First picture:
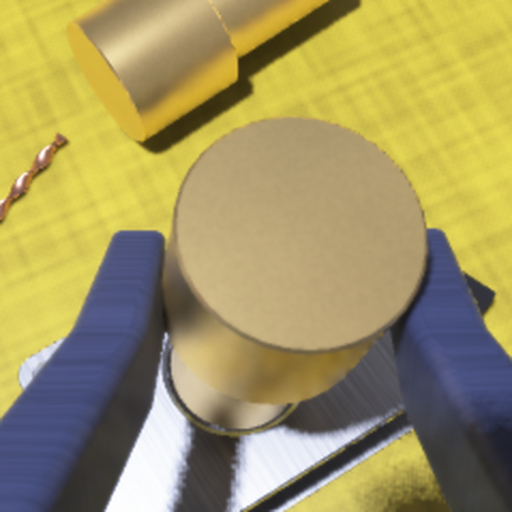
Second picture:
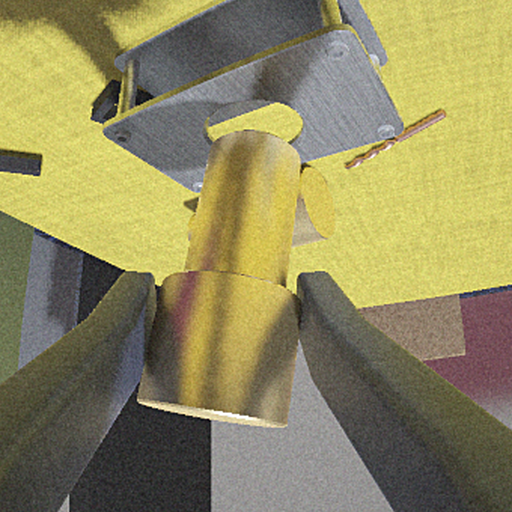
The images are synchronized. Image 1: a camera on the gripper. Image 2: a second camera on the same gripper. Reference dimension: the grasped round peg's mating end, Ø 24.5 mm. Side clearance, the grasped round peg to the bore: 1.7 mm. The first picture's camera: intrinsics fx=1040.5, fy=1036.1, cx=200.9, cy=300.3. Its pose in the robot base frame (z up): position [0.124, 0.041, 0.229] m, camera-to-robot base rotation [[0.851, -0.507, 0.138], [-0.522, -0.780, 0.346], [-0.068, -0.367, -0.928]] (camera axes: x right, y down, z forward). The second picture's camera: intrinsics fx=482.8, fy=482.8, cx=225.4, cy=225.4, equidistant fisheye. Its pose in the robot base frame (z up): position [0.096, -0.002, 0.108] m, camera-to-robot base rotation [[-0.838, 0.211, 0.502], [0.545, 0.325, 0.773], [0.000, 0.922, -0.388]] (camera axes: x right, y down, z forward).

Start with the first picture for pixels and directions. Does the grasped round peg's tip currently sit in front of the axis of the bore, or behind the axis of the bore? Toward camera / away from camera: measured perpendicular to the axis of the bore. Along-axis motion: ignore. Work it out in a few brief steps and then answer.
The first picture: tip at (234, 367), bore at (235, 363)
The second picture: tip at (255, 152), bore at (254, 131)
Let g be the gap along the axis, d the offset away from the first picture's camera, and s the offset to the right in the first picture
s ≈ -0.4 mm
In the first picture it looks -0.8 mm out along the axis: 0.31 g + 0.95 d = -0.8
In the second picture it looks 5.7 mm out along the axis: 0.83 g + 0.56 d + 0.03 s = 5.7
Solving: g = 9.6 mm, d = -4.0 mm
Answer: In front
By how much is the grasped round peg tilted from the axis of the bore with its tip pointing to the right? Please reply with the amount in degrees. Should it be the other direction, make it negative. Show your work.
Tip at (234, 367)
50 mm back along its center line: (278, 278)
If it were straight, that would be at (221, 262)
The difference has a component of 54.4 px to the right
At about 6.9 px/mm, that's 54.4 / 6.9 = 7.9 mm
Its back end leans asin(7.9 / 50) = 9° that way, so its tip points to the left
Answer: -9
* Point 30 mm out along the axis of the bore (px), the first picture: (229, 309)
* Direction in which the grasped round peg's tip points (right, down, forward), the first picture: [-0.10, 0.32, 0.94]
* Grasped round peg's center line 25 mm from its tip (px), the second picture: (242, 236)
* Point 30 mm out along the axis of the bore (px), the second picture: (257, 228)
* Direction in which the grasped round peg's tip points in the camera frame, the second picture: [0.16, -0.89, 0.42]
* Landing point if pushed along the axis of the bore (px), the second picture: (254, 123)
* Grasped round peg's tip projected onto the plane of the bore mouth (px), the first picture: (236, 382)
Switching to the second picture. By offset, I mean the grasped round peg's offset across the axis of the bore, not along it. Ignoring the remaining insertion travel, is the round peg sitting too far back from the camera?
No.
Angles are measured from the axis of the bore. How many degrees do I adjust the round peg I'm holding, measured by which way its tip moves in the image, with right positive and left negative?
-9°
